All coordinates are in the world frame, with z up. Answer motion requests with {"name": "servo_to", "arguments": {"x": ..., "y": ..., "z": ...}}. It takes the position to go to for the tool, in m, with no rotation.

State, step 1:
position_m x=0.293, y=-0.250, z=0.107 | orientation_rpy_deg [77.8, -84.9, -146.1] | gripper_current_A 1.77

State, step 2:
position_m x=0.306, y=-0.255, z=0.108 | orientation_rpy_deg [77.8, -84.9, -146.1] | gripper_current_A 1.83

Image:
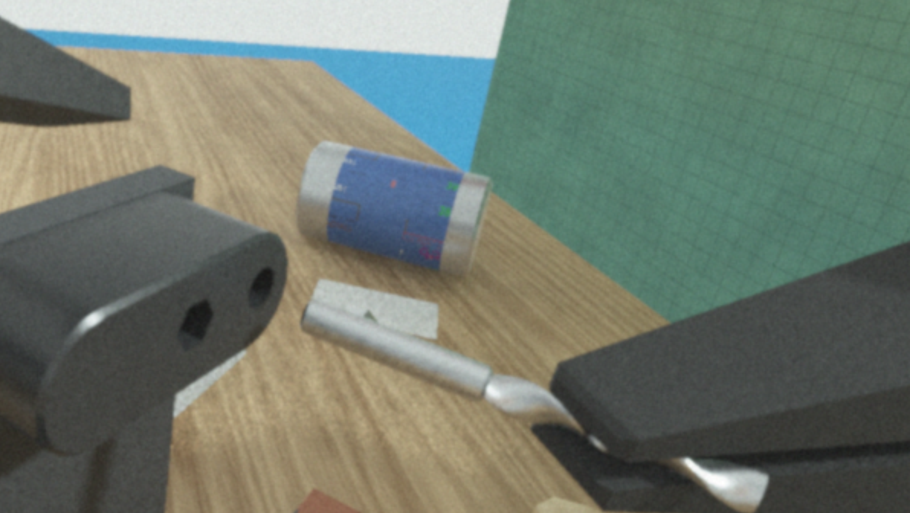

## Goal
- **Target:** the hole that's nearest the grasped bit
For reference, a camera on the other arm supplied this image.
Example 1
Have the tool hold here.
{"name": "servo_to", "arguments": {"x": 0.306, "y": -0.255, "z": 0.108}}

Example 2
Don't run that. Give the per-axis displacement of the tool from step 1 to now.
x=0.013, y=-0.005, z=0.001

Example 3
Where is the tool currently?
x=0.306, y=-0.255, z=0.108
